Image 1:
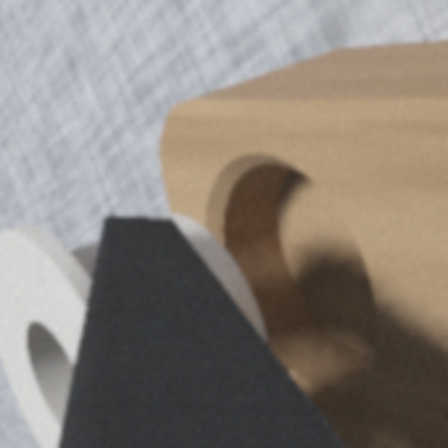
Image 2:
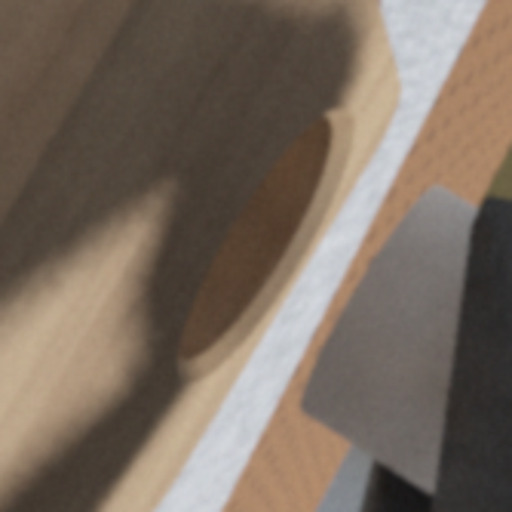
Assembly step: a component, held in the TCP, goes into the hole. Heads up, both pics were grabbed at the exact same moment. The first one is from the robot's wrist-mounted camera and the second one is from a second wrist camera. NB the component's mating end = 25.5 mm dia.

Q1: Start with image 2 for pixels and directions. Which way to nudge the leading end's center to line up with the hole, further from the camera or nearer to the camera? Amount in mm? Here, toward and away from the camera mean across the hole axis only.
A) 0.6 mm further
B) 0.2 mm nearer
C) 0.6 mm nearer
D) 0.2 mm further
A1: A
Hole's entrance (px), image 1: [282, 282]
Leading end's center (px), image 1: [200, 319]
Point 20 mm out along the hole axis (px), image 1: [139, 343]
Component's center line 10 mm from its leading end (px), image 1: [126, 351]
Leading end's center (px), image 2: [371, 300]
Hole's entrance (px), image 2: [270, 248]
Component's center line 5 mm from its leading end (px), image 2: [415, 327]
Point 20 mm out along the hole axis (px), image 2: [443, 355]
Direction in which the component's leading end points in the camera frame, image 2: [-0.85, -0.52, 0.10]
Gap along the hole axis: 11.3 mm
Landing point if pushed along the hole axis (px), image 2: [273, 240]
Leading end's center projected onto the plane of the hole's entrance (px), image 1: [278, 285]
